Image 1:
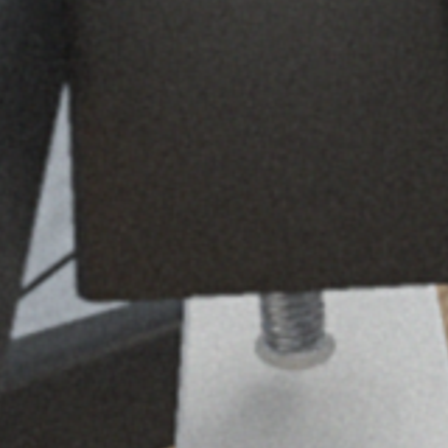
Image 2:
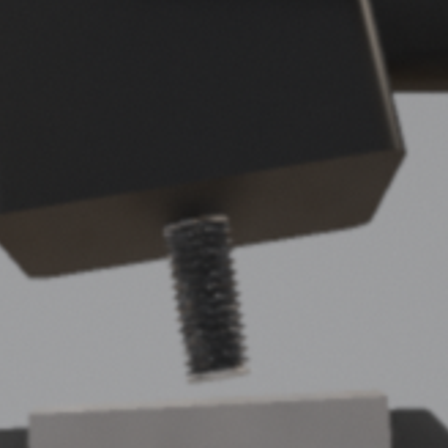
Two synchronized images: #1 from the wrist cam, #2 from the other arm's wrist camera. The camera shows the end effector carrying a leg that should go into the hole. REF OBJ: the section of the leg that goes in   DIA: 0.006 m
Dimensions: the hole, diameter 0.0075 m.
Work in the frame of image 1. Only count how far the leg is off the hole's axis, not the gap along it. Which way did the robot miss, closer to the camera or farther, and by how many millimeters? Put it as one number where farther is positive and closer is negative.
-3.2 mm

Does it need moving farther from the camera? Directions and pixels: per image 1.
Yes.

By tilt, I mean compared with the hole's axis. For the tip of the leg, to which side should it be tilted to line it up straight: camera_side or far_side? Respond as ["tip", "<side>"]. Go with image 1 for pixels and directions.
["tip", "far_side"]

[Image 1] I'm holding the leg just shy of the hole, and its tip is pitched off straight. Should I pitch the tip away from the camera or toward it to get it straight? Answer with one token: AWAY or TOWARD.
AWAY

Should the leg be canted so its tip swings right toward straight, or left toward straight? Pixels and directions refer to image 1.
Left
